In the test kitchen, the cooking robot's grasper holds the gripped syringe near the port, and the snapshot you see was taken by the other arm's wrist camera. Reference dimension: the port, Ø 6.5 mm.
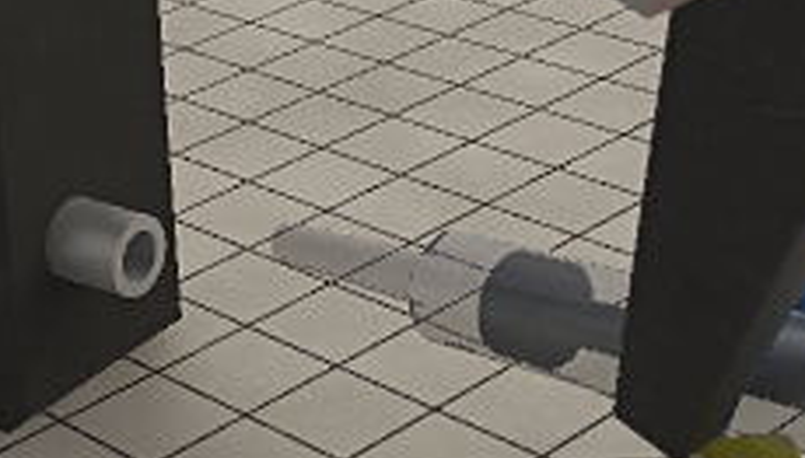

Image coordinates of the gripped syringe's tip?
[285, 240]
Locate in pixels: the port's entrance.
[139, 256]
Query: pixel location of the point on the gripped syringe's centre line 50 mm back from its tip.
[653, 341]
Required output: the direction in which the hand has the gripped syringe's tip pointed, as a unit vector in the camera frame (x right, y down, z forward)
[-0.64, -0.16, 0.76]
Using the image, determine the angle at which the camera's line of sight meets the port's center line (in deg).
54 degrees
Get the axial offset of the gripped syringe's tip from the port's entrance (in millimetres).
17 mm
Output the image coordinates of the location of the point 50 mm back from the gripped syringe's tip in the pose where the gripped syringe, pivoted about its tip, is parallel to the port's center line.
[694, 351]
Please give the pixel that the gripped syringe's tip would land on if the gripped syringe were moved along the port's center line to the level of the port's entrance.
[170, 209]
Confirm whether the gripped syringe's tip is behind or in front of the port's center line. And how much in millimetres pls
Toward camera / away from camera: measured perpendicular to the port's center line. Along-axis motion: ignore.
Behind, 4 mm
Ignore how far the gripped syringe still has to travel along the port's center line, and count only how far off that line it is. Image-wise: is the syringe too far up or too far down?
Too far up
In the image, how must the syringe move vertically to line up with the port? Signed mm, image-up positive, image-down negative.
-6 mm
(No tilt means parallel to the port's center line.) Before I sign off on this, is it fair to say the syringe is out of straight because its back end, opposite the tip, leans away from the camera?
No
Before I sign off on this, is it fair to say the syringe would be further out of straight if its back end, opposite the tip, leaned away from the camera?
No
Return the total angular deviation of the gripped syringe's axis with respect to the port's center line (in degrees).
10 degrees
